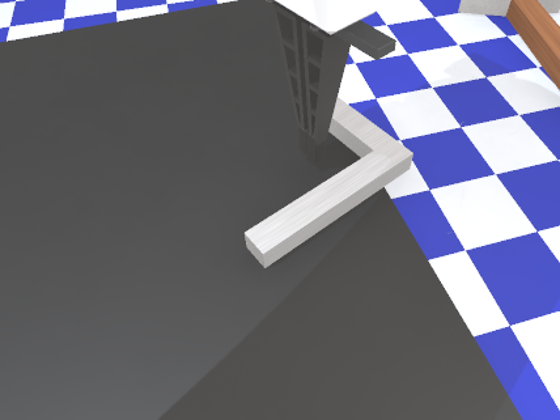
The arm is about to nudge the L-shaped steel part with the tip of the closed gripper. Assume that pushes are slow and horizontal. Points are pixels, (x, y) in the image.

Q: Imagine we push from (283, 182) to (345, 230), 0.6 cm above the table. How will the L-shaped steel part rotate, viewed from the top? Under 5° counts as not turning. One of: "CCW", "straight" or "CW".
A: CCW
